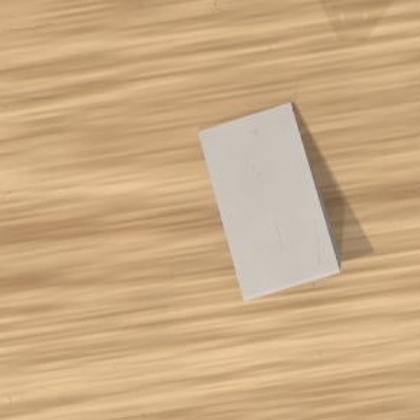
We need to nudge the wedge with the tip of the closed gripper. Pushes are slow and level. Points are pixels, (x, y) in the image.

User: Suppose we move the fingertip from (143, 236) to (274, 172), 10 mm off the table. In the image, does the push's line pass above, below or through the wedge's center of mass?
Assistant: Above it

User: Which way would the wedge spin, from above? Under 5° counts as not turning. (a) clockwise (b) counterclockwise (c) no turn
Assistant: a
